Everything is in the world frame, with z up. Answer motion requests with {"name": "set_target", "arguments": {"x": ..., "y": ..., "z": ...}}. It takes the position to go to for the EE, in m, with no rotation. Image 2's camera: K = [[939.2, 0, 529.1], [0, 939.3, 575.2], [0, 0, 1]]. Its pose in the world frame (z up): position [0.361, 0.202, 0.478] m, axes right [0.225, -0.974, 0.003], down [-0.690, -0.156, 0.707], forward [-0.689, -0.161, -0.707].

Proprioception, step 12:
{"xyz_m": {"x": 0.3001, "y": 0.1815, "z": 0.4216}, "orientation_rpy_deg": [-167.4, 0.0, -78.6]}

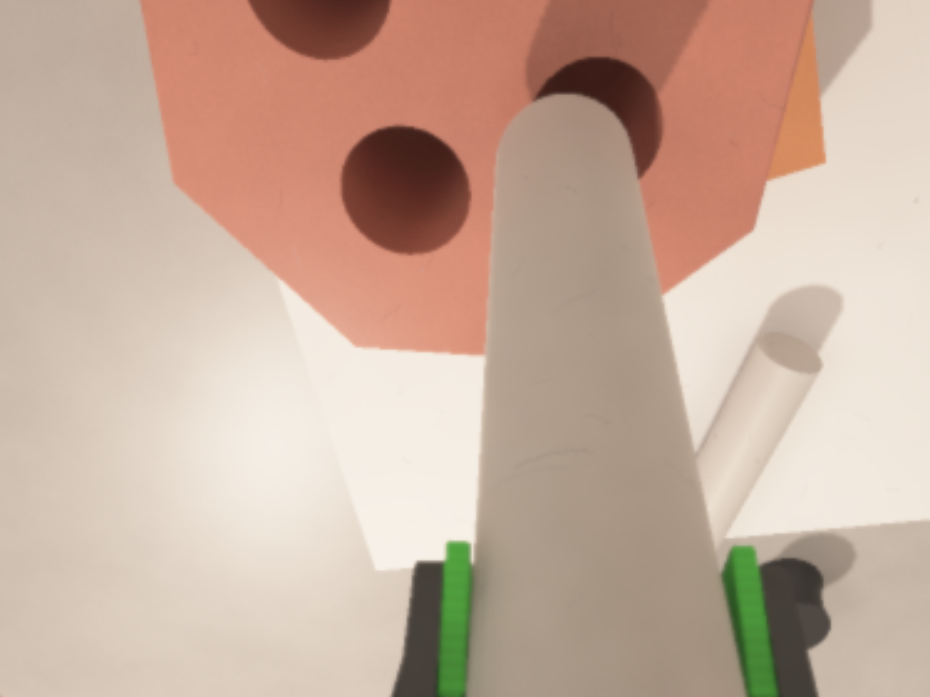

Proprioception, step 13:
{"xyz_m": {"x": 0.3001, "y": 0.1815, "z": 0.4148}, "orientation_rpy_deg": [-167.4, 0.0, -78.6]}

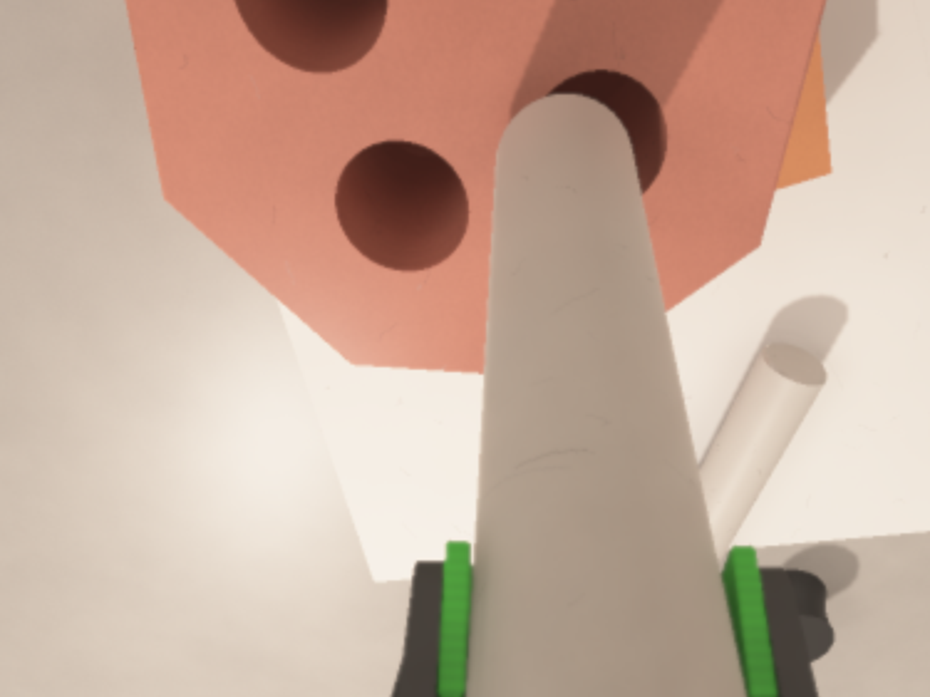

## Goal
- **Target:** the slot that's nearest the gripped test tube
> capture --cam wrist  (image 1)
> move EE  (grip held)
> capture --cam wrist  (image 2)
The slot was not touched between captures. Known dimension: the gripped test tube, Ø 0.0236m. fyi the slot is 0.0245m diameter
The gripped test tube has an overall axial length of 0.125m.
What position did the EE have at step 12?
{"x": 0.3001, "y": 0.1815, "z": 0.4216}
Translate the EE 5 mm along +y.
{"name": "set_target", "arguments": {"x": 0.3001, "y": 0.1865, "z": 0.4148}}
